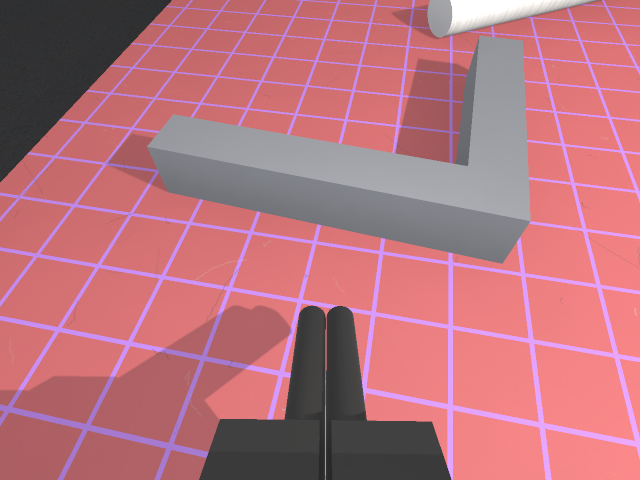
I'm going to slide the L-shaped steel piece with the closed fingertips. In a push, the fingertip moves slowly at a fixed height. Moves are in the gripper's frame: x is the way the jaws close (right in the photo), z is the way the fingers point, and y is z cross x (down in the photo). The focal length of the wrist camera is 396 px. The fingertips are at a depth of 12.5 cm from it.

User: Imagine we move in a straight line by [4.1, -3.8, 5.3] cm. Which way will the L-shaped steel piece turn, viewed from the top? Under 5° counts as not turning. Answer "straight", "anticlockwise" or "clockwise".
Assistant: anticlockwise

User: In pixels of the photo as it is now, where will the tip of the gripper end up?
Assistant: [426, 173]

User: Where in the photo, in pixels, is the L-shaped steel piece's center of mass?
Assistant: [401, 155]

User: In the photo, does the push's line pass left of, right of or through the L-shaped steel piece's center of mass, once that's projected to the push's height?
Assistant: Right of it

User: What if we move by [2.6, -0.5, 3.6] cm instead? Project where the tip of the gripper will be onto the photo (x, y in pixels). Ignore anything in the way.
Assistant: [391, 261]
